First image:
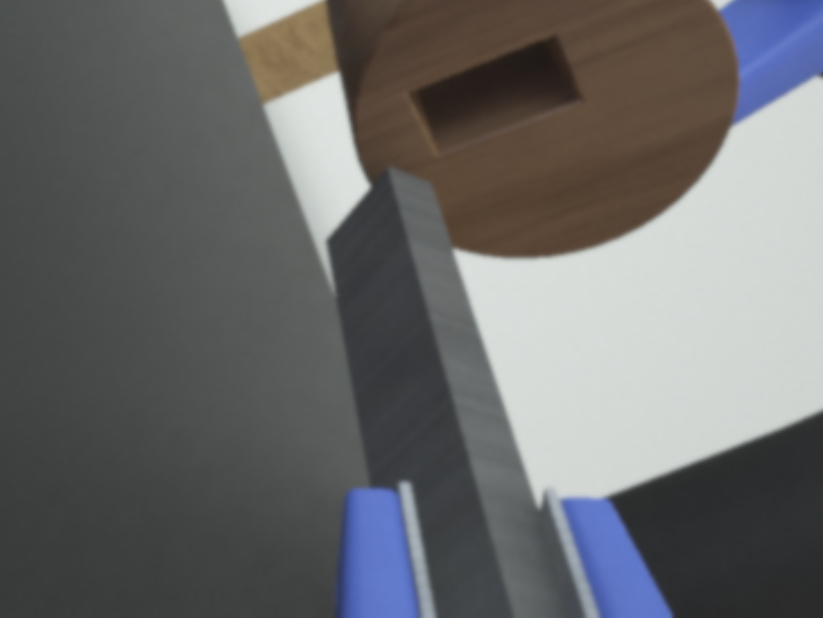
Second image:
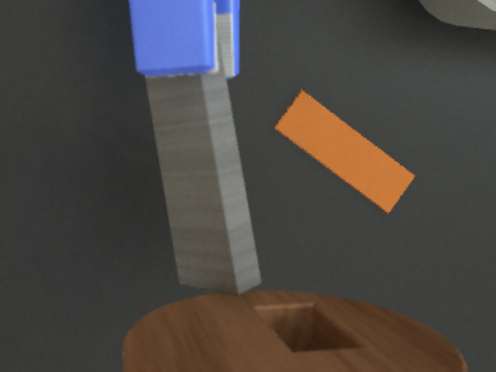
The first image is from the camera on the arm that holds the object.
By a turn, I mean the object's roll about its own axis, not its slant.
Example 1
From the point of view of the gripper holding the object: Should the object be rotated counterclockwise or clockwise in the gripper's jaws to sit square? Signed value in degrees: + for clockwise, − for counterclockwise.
-27
